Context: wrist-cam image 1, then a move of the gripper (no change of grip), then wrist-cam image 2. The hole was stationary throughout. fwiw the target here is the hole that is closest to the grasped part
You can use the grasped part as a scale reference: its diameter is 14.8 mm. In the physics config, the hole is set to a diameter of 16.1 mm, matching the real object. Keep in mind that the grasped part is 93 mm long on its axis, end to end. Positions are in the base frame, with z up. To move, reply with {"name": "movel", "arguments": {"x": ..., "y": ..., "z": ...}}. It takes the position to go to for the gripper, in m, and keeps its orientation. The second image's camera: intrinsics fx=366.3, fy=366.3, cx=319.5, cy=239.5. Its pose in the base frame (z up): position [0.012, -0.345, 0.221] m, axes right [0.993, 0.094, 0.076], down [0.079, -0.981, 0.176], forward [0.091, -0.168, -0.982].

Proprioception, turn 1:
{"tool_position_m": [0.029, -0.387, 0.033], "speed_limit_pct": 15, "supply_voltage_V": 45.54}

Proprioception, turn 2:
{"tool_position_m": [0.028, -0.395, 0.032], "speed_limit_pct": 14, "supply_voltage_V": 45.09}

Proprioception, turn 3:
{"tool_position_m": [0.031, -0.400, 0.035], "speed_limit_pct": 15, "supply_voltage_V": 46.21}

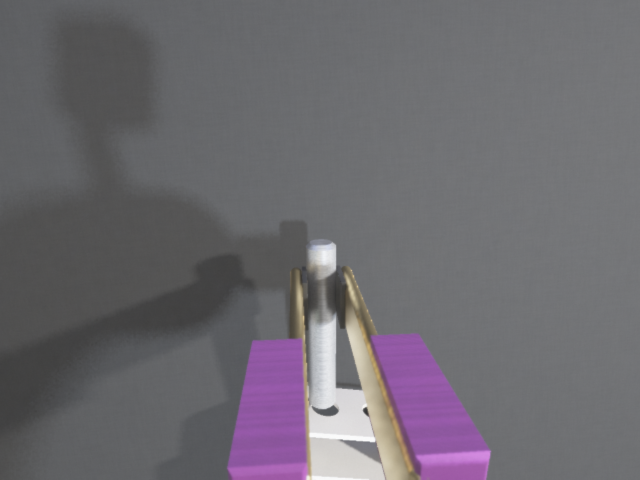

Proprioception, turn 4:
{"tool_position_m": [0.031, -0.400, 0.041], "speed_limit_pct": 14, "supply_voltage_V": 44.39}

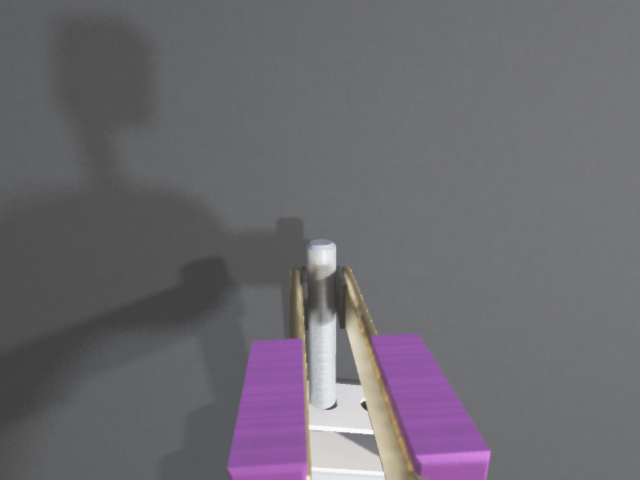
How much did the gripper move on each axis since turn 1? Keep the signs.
[0.002, -0.013, 0.008]
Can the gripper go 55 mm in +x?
{"name": "movel", "arguments": {"x": 0.086, "y": -0.400, "z": 0.041}}
